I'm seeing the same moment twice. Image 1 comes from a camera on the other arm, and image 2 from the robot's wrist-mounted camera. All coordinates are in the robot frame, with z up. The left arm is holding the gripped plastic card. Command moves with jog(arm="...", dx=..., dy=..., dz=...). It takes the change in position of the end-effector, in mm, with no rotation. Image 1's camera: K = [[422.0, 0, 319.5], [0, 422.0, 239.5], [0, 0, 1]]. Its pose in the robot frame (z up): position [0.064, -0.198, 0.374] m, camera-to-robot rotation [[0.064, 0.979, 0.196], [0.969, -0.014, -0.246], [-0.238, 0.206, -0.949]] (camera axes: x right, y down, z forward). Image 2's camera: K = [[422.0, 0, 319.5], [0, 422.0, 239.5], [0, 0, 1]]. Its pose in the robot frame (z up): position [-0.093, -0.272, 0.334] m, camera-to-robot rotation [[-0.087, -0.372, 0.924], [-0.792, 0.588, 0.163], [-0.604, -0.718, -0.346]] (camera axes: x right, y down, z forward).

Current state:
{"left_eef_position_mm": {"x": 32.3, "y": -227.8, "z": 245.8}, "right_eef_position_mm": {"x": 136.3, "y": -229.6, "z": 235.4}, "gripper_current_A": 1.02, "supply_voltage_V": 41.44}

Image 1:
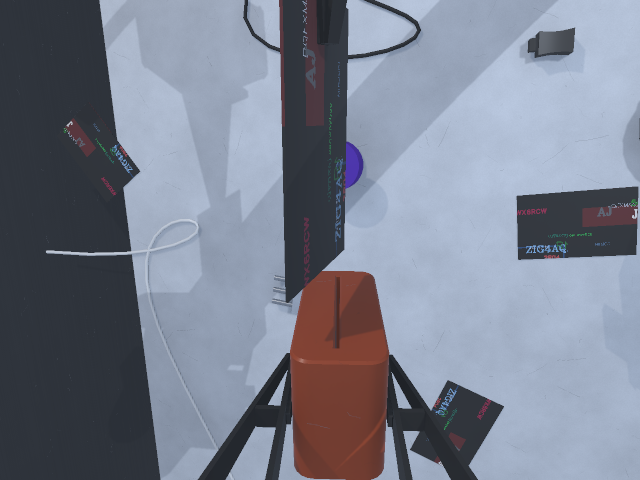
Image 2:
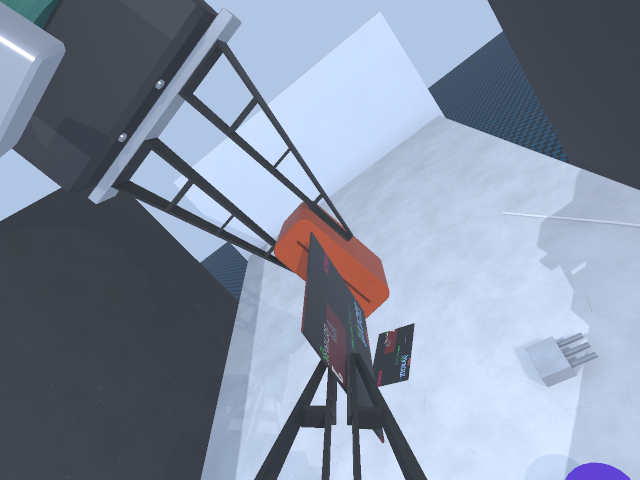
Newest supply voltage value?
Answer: 41.44 V
